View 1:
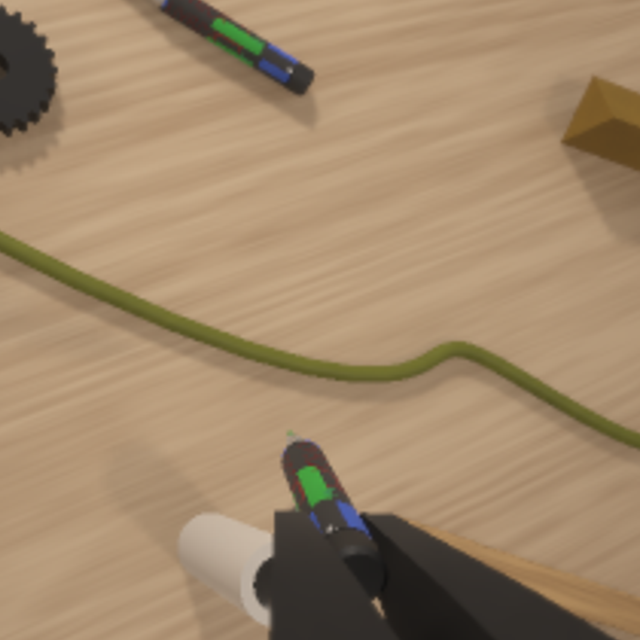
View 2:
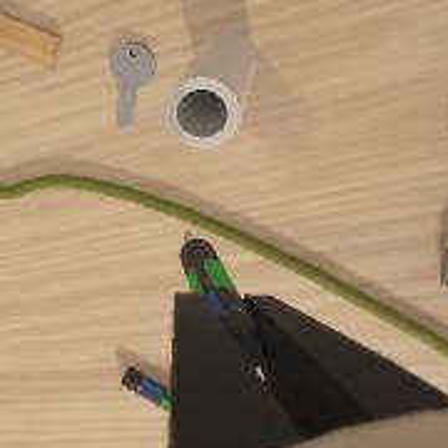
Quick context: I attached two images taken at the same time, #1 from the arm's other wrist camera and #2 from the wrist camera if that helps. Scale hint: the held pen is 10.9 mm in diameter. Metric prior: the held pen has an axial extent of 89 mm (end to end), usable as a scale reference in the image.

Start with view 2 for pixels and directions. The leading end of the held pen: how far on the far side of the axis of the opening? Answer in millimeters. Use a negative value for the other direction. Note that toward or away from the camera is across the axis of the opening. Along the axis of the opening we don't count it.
41

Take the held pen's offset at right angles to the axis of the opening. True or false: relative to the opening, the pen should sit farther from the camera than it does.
False

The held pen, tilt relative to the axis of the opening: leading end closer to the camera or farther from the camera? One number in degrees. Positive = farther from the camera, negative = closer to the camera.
19

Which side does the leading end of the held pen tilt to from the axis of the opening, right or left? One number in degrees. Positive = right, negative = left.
-11
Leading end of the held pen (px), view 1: [289, 432]
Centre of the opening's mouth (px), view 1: [280, 584]
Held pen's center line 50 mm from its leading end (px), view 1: [319, 496]
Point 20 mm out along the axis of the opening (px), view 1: [311, 600]
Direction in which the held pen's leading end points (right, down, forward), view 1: [0.01, -0.19, 0.98]
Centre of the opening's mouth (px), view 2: [201, 114]
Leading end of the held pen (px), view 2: [186, 232]
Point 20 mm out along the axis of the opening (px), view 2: [191, 136]
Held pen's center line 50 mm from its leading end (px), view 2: [210, 284]
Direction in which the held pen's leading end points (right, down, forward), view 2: [0.01, -0.19, 0.98]
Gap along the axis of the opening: 3 mm
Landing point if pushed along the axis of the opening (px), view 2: [188, 227]
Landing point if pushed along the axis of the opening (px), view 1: [285, 432]
